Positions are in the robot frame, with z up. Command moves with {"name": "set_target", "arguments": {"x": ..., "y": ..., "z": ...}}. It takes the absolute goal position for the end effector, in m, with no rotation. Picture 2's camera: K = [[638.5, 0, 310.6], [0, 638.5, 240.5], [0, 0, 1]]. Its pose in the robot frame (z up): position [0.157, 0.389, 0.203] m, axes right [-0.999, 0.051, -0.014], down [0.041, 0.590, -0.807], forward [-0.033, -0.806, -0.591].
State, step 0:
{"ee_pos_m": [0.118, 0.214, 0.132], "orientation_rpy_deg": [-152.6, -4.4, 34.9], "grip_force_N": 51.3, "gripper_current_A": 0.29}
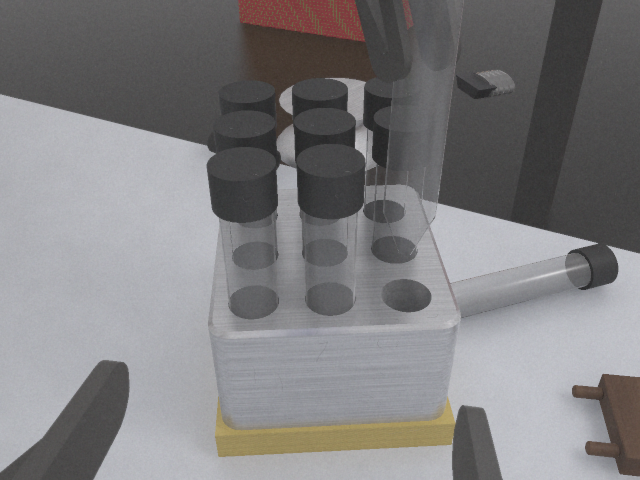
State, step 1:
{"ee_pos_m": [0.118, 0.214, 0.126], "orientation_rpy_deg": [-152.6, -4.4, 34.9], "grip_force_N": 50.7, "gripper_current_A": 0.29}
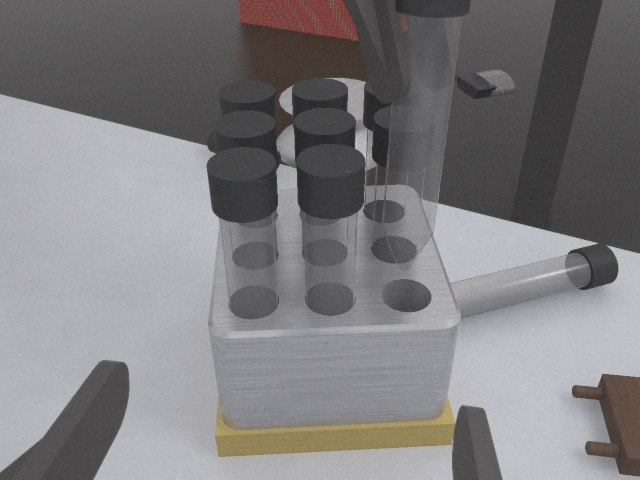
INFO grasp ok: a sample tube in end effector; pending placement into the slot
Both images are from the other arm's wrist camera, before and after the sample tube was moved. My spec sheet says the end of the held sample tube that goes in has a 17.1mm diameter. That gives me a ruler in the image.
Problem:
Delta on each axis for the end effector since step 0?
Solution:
[0.000, 0.000, -0.006]
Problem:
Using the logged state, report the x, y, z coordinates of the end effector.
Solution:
[0.118, 0.214, 0.126]
